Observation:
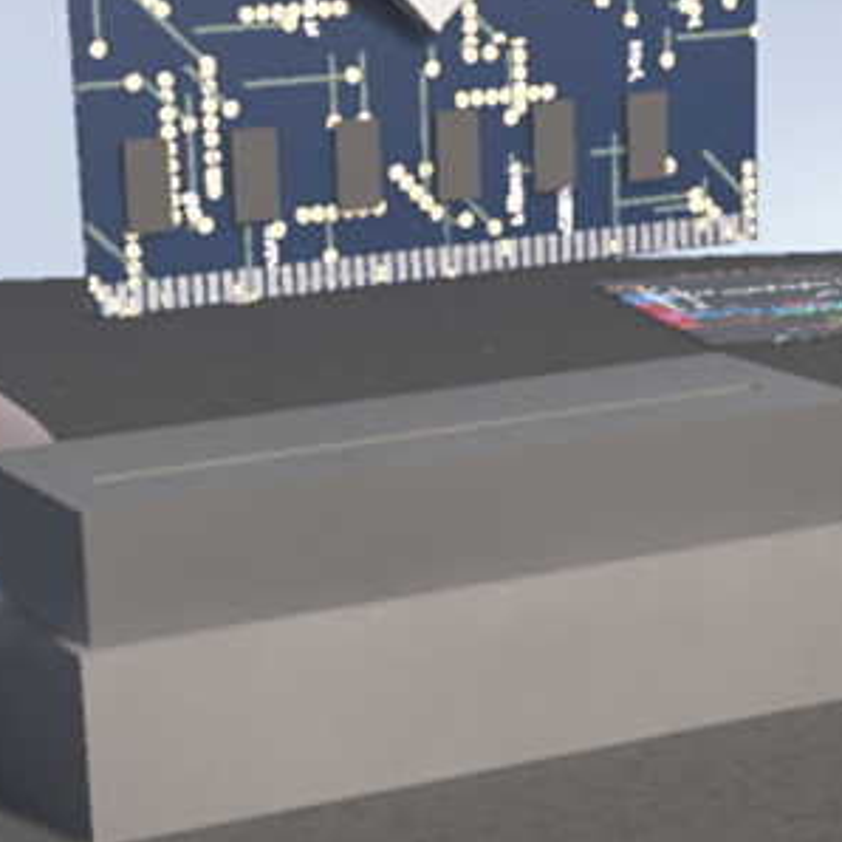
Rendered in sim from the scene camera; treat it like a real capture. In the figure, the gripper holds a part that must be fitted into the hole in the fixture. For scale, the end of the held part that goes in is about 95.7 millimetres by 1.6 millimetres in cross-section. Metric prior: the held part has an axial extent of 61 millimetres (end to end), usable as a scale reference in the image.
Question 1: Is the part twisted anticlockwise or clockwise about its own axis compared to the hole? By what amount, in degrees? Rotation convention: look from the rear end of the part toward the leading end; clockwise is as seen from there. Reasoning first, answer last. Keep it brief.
Across its leading end, its midline runs from (109, 317) to (739, 242)
Matched to the hole, that would run from (109, 317) to (739, 242)
So it's rolled about 0°
=> 0°
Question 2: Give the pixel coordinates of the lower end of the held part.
(440, 277)
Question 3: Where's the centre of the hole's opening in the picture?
(444, 431)
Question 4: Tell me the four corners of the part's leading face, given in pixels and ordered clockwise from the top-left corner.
(106, 316), (736, 241), (742, 242), (111, 318)
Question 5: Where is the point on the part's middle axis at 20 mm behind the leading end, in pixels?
(435, 120)
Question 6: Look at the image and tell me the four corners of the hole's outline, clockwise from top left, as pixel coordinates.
(107, 477), (740, 386), (748, 389), (114, 480)
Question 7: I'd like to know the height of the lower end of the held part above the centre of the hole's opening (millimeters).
20.1 mm
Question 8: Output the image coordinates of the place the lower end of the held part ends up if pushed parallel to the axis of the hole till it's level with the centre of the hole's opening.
(445, 430)
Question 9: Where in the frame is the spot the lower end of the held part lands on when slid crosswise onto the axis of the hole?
(439, 277)
